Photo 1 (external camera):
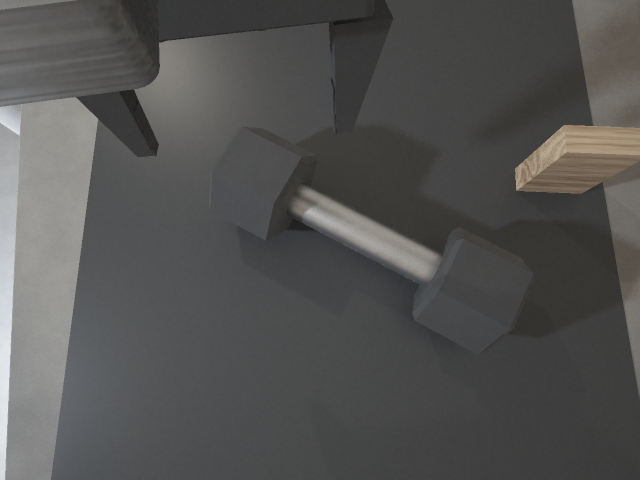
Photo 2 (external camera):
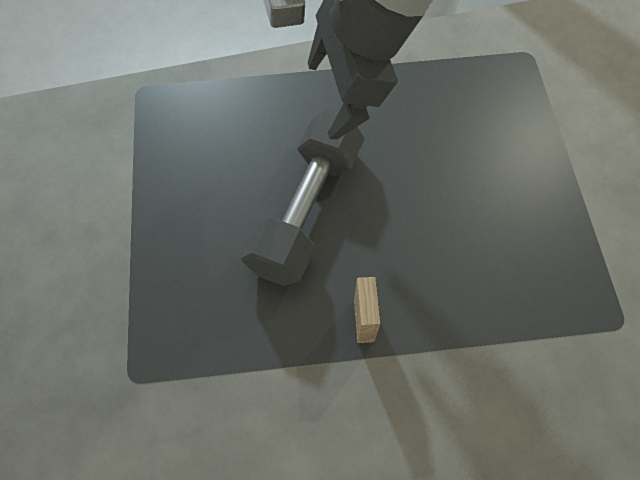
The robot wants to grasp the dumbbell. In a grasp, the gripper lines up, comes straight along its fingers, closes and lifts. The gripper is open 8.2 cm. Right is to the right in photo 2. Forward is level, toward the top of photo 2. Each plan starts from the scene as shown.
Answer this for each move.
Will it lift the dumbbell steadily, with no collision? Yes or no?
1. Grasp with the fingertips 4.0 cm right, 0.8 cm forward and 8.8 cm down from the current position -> No
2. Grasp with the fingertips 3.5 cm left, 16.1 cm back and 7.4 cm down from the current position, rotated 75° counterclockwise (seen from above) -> No
